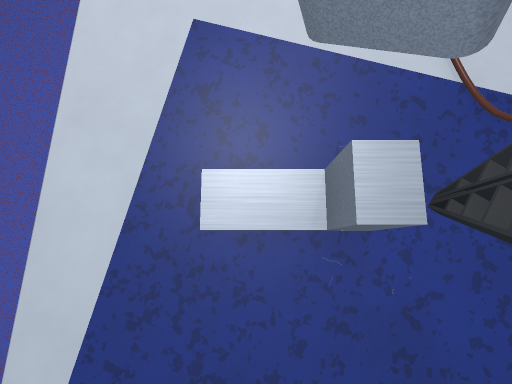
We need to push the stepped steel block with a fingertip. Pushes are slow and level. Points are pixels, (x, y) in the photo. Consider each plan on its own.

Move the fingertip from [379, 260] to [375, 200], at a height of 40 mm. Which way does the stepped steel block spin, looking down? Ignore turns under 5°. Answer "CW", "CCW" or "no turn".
CCW

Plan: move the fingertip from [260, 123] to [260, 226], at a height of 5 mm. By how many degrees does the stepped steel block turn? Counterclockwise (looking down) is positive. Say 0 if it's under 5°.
39

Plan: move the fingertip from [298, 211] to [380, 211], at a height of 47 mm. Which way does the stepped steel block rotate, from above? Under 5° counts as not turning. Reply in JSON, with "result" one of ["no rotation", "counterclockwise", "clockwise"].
{"result": "counterclockwise"}

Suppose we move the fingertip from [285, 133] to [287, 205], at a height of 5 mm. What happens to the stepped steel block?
It slides, and turns counterclockwise by about 35° (seen from above).

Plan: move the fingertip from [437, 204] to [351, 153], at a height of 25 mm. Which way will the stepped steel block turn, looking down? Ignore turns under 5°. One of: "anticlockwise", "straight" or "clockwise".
anticlockwise
